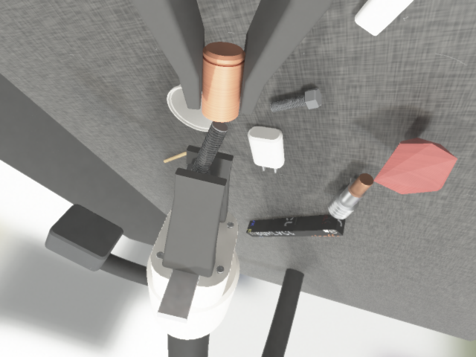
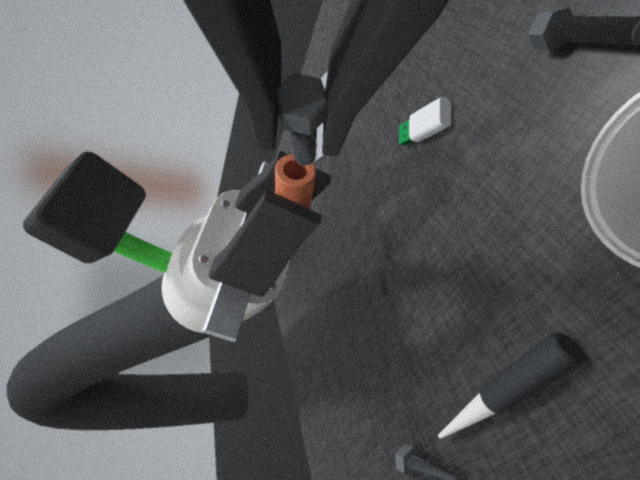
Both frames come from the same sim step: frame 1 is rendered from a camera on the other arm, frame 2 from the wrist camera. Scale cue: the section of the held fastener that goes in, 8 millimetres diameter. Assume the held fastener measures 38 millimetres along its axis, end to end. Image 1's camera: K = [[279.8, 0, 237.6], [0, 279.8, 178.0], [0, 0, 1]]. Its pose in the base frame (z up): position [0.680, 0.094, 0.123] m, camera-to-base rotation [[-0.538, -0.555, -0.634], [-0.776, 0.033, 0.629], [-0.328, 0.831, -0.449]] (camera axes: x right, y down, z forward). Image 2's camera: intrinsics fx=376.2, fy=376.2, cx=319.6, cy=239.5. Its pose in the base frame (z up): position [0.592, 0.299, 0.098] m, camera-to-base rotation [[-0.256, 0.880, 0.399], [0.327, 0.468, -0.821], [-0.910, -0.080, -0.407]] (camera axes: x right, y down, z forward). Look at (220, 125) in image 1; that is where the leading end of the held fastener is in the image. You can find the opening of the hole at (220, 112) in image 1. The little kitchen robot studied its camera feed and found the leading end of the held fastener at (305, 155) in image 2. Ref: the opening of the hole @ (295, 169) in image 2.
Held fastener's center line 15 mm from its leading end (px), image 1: (208, 150)
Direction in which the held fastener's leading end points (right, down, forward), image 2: [-0.01, 0.17, 0.98]
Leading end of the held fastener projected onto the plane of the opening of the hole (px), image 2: (303, 170)
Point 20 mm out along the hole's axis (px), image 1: (217, 150)
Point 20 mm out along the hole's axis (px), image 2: (298, 130)

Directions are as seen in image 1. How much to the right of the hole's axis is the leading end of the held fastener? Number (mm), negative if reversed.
+0.4
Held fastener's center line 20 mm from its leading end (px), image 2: (303, 128)

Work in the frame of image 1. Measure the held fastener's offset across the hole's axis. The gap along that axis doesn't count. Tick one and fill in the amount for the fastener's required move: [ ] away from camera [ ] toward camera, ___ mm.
Toward camera, 2.9 mm

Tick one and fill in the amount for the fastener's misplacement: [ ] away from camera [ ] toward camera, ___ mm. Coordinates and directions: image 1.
Away from camera, 2.9 mm
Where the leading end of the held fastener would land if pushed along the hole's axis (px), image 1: (221, 108)
